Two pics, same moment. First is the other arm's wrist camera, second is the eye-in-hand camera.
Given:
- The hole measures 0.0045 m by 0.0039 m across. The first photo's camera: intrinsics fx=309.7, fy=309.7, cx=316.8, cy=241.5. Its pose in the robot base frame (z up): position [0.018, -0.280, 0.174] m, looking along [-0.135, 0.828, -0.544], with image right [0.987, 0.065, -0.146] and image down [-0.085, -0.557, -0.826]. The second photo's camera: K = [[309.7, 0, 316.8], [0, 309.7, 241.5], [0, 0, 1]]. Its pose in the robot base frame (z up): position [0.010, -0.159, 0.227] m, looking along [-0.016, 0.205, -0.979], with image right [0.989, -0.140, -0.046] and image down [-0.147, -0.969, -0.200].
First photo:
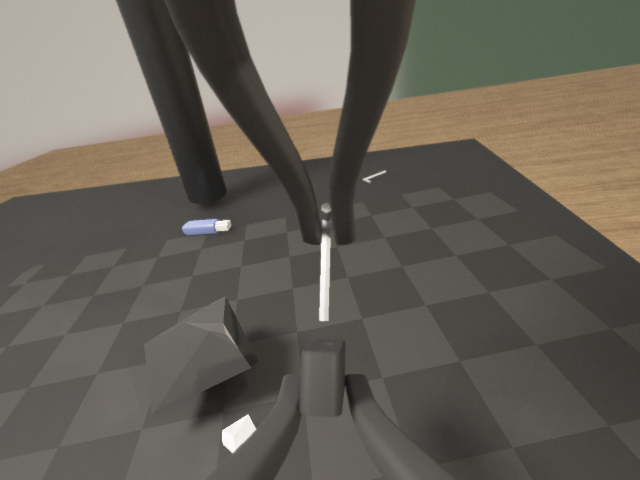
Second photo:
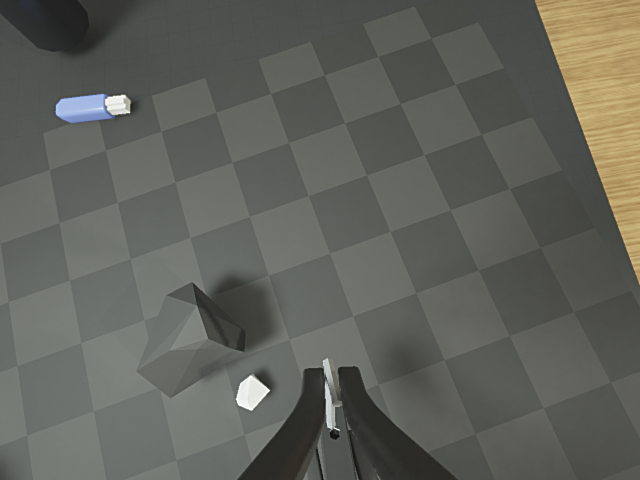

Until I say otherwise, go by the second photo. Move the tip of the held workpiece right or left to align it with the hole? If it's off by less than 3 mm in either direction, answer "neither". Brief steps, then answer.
Leading end at (330, 424), hole at (334, 433)
Gap along the axis ≈ 7.4 mm
Pushed straight in, it lands at (331, 434)
Its miss has a component of 3.3 px left
Scale that way ≈ 2.43 px/mm
Offset = 3.3 / 2.43 = 1.4 mm
=> neither
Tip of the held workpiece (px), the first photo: (323, 321)
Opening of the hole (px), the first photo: (327, 343)
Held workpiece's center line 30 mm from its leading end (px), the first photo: (326, 237)
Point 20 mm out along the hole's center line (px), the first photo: (328, 285)
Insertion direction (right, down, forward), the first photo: [-0.02, 0.98, -0.21]
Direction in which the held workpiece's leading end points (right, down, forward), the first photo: [-0.03, 0.98, -0.19]
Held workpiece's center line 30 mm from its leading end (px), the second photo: (329, 379)
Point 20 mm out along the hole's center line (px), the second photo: (333, 406)
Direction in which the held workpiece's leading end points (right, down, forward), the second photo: [0.04, 0.84, 0.54]
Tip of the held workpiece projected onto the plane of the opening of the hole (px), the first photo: (323, 343)
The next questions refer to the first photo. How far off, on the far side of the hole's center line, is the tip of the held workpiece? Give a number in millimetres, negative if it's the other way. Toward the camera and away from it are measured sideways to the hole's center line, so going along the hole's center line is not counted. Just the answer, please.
0.1
